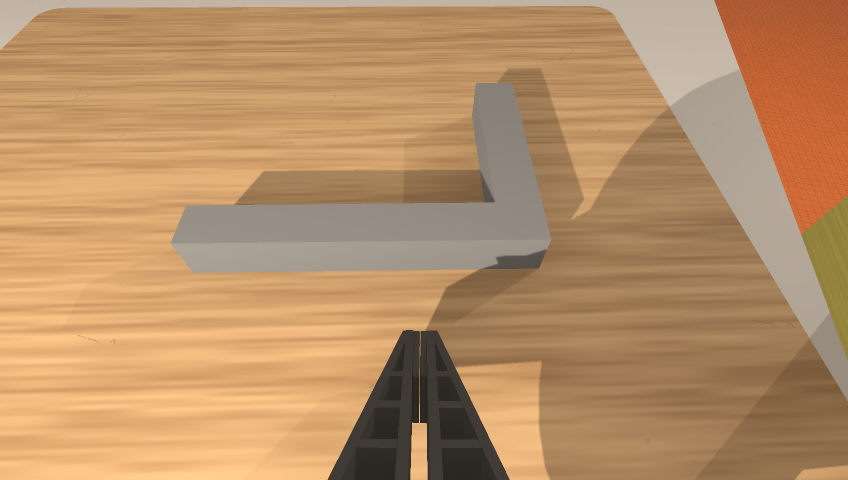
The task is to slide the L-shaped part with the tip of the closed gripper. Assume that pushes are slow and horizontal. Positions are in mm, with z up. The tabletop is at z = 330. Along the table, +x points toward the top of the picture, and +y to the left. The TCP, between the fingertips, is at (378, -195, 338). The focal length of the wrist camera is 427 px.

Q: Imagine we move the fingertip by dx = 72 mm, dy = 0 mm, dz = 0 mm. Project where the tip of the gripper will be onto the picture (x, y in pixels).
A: (419, 197)

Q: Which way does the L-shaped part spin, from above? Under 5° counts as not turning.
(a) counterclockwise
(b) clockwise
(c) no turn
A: c

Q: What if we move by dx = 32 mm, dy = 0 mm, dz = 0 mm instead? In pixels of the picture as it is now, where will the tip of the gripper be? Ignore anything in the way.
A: (420, 272)

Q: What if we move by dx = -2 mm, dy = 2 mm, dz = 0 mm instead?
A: (415, 356)
